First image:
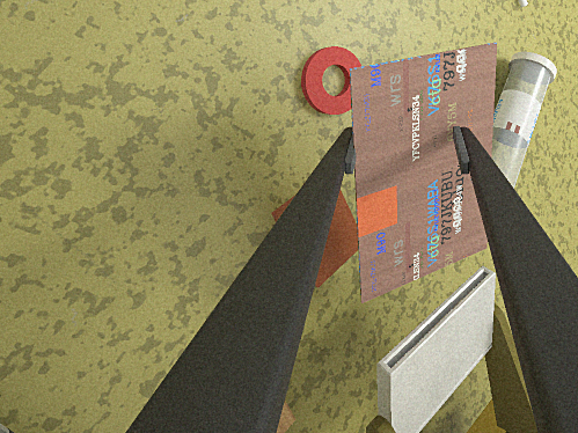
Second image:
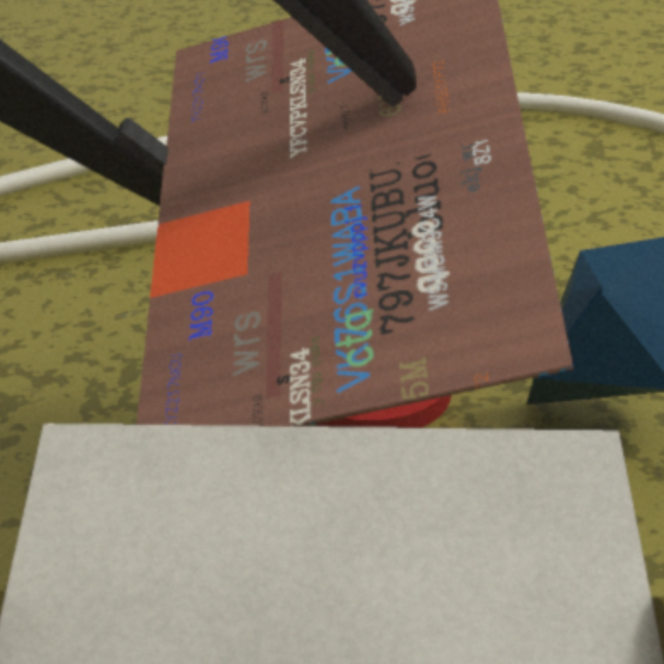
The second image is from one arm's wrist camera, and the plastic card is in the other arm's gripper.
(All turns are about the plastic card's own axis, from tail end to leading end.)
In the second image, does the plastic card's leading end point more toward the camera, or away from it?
Toward

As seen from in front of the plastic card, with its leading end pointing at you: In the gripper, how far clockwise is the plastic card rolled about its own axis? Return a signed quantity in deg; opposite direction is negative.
28
